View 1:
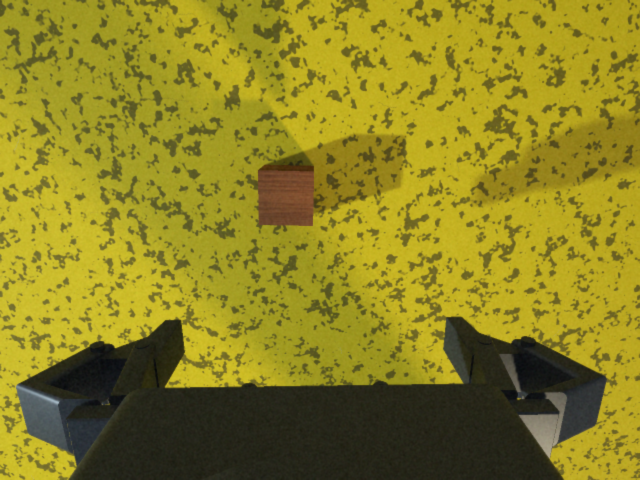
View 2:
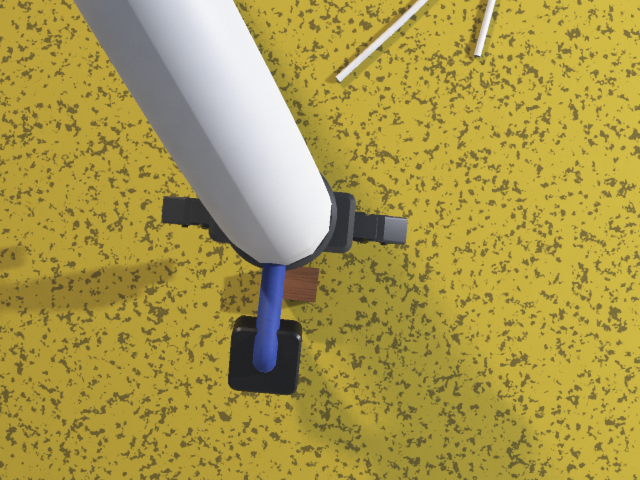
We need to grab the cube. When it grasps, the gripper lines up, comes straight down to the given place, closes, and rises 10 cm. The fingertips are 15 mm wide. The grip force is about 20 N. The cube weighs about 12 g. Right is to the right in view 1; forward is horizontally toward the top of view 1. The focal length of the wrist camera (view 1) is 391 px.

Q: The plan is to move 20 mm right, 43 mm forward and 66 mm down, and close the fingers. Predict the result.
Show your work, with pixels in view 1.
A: Open fingertips: (252, 200) and (449, 199)
Their height above the table: 15 mm
Way in: clear.
The fingers overlap it by 13 mm from their tips.
Width at the pads: 27 mm
Once gripped, the pads press on it head-on.
Weight: about 12 g
Center of mass: (287, 194), 3 mm horizontally from the middle of where it's gripped
The pads can hold that.
Answer: It's held firmly, and lifts cleanly.

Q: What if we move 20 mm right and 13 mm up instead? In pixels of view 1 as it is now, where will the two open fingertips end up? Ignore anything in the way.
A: (227, 355) and (510, 351)

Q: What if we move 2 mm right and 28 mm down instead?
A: (205, 305) and (429, 303)

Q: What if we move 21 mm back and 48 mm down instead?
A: (215, 324) and (411, 322)

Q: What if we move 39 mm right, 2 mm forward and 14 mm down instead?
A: (284, 314) and (524, 311)
